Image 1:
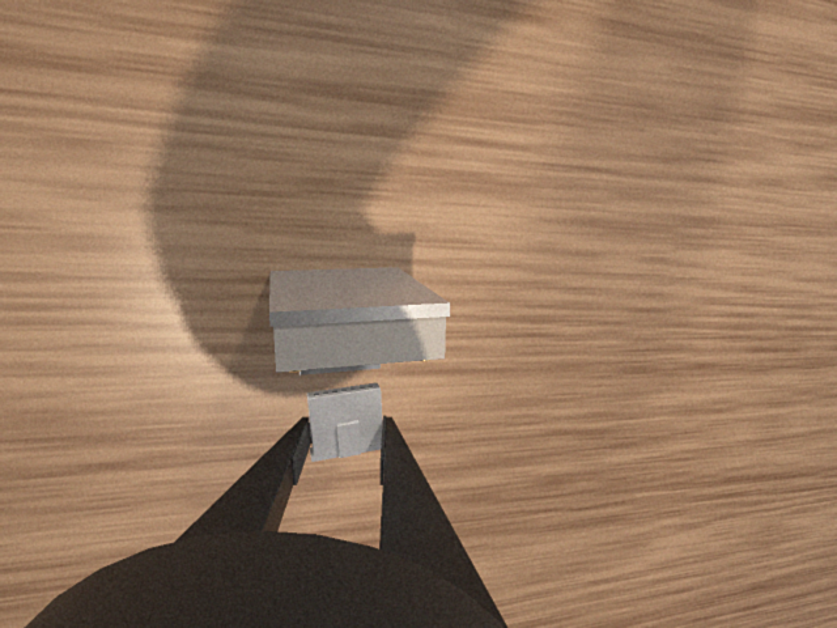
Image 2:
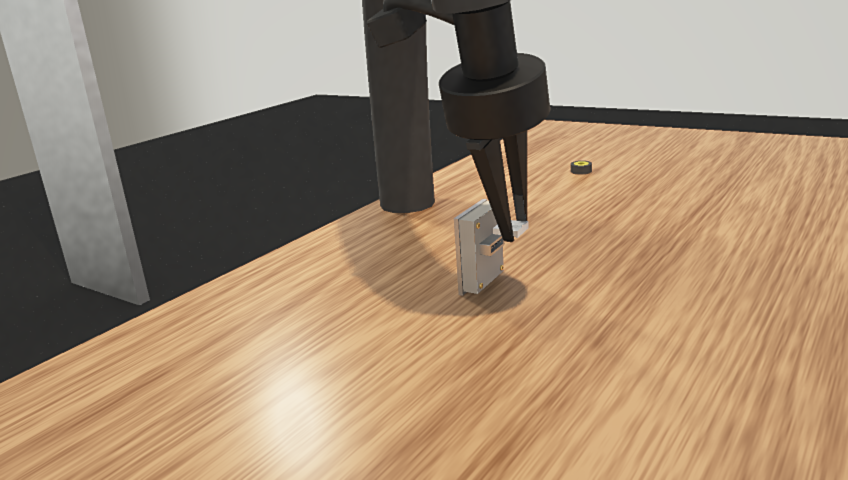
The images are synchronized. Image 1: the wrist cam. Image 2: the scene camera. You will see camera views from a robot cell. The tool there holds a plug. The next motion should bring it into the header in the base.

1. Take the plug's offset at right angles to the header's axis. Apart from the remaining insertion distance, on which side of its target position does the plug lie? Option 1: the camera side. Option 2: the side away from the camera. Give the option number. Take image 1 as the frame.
1

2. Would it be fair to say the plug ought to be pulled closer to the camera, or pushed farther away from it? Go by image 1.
pushed

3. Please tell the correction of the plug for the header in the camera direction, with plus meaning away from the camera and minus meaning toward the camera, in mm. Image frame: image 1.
+17.3 mm

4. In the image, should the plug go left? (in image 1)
Yes

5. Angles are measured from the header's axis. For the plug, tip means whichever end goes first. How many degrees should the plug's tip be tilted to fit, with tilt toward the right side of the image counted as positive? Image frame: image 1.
3°
